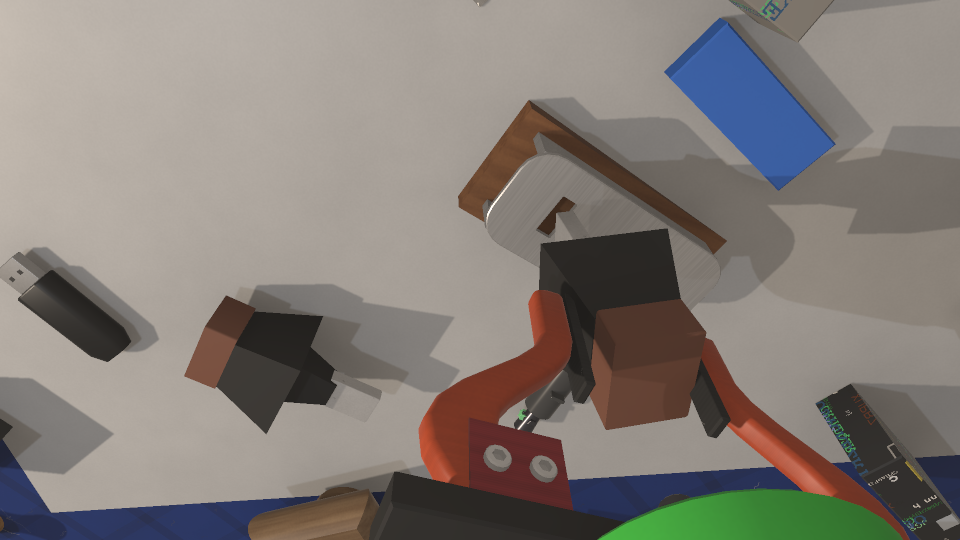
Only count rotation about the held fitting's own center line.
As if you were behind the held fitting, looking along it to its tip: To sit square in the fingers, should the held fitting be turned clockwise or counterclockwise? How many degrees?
clockwise, 22 degrees
